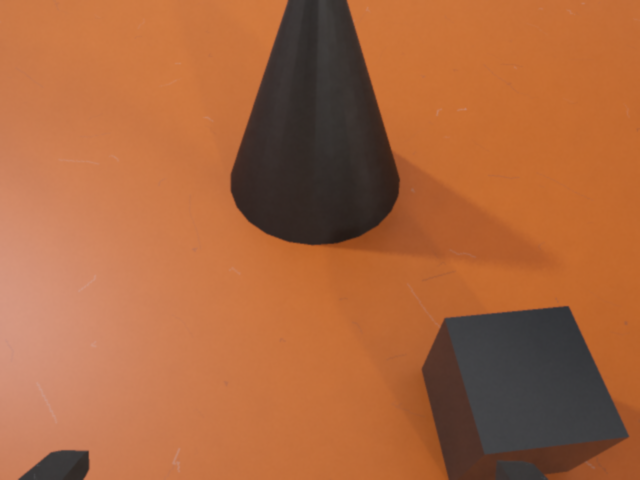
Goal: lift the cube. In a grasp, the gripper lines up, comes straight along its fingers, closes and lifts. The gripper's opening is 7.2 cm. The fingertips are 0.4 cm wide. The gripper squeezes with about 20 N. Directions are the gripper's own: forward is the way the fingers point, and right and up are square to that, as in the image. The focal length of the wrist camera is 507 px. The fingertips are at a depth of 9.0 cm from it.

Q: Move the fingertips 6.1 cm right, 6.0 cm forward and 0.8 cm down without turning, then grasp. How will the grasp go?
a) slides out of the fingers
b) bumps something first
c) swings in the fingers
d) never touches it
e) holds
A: e

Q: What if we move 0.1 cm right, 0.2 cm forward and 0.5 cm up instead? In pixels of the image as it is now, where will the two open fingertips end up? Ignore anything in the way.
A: (100, 427) and (502, 437)

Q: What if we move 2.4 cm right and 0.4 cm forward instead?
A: (227, 450) and (617, 460)

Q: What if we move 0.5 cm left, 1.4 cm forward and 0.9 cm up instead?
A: (92, 377) and (450, 386)
